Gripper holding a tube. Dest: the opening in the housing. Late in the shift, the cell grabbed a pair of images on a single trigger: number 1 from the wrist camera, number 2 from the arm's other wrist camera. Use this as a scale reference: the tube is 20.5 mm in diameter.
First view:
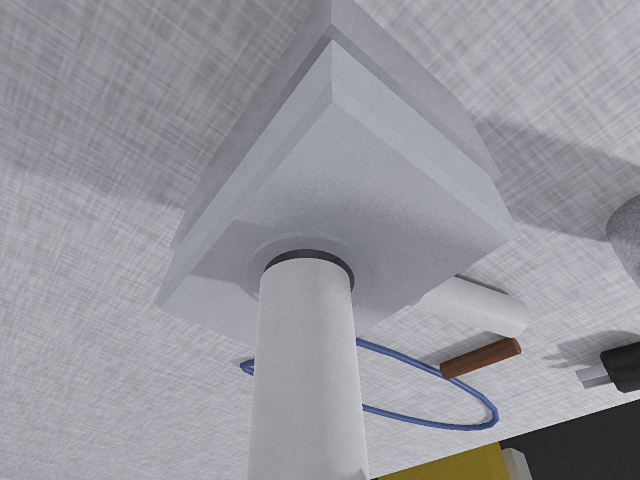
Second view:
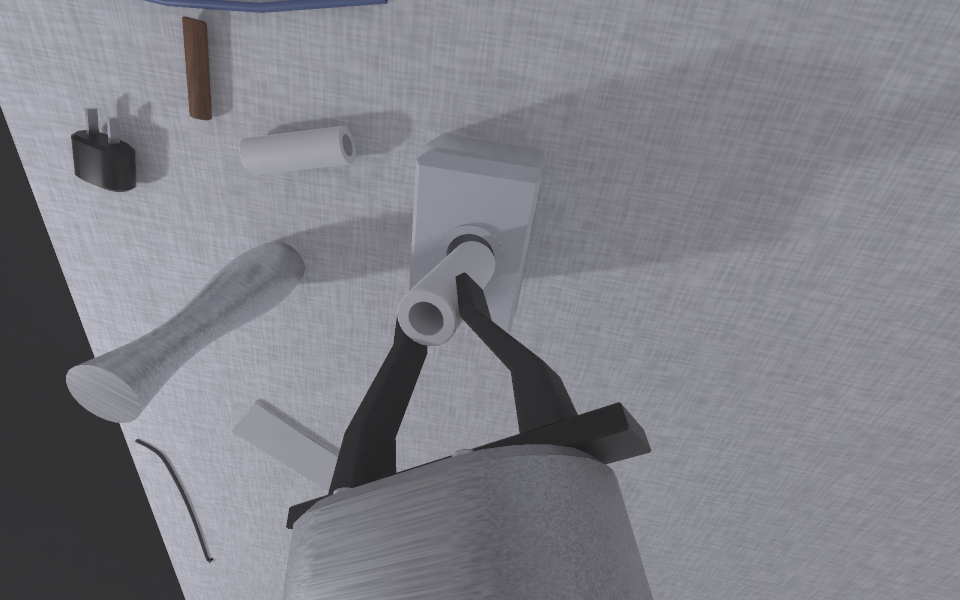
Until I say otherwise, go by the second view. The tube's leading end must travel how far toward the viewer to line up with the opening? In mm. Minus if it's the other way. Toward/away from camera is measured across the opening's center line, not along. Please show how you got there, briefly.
The second view: leading end at (473, 263), opening at (470, 257)
The first view: leading end at (305, 284), opening at (308, 281)
Let g be the gap along the axis, d the offset away from the second view's camera, and s the offset to the right in the second view
s ≈ 2.2 mm
In the second view it looks 2.2 mm out along the axis: 0.4 g + 0.92 d - 0.01 s = 2.2
In the first view it looks 0.6 mm out along the axis: 0.76 g - 0.47 d - 0.46 s = 0.6
Solving: g = 2.8 mm, d = 1.2 mm
Final answer: 1.2

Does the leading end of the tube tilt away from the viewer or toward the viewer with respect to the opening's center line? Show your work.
Leading end at (473, 263)
50 mm back along its center line: (436, 306)
If it were straight, that would be at (455, 319)
The difference has a component of 5.6 px toward the viewer
At about 2.46 px/mm, that's 5.6 / 2.46 = 2.3 mm
Its rear end leans asin(2.3 / 50) = 3° that way, so its leading end points away from the viewer
Final answer: away

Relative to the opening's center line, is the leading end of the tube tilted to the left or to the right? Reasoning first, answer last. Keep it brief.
Leading end at (473, 263)
50 mm back along its center line: (436, 306)
If it were straight, that would be at (455, 319)
The difference has a component of 22.0 px to the left
At about 2.9 px/mm, that's 22.0 / 2.9 = 7.6 mm
Its rear end leans asin(7.6 / 50) = 9° that way, so its leading end points to the right
Final answer: right
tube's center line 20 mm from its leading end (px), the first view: (306, 370)
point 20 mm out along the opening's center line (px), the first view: (303, 357)
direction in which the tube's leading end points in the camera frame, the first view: [-0.03, -0.78, 0.63]
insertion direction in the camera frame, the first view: [0.04, -0.68, 0.73]
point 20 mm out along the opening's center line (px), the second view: (463, 275)
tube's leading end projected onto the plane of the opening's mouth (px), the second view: (473, 260)
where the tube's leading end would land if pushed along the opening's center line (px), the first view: (305, 275)

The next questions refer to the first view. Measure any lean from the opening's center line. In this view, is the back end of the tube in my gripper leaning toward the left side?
No
